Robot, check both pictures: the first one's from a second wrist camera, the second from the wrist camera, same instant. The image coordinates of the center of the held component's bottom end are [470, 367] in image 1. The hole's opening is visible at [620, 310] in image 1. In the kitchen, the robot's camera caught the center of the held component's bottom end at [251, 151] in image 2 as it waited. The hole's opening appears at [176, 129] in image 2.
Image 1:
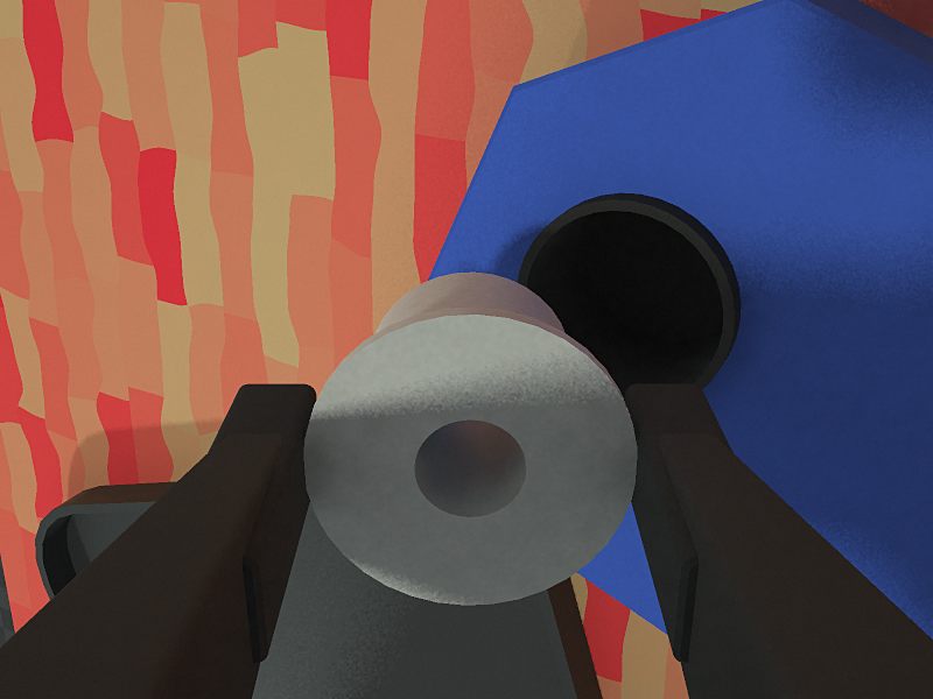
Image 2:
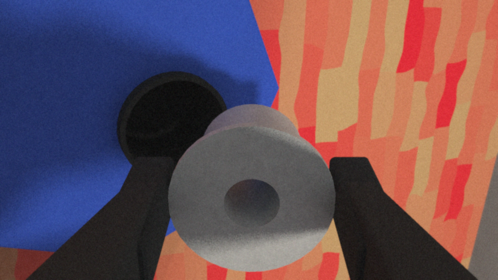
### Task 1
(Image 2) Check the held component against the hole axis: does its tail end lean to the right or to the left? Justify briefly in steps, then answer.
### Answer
Leading end at [251, 151]
20 mm back along its center line: [251, 192]
If it were straight, that would be at [291, 188]
The difference has a component of 37.0 px to the left
At about 4.33 px/mm, that's 37.0 / 4.33 = 8.5 mm
Its tail end leans asin(8.5 / 20) = 25° that way, so its leading end points to the right
Final answer: Left

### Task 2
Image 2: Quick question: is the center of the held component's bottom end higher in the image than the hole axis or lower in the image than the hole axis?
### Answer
Higher
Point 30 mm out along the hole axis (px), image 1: [540, 395]
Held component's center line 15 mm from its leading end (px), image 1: [470, 424]
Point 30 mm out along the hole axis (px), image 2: [216, 177]
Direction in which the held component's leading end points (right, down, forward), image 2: [0.00, -0.40, 0.92]
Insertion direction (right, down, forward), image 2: [-0.43, -0.37, 0.82]
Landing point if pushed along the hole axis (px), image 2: [216, 118]
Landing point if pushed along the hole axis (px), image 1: [541, 306]
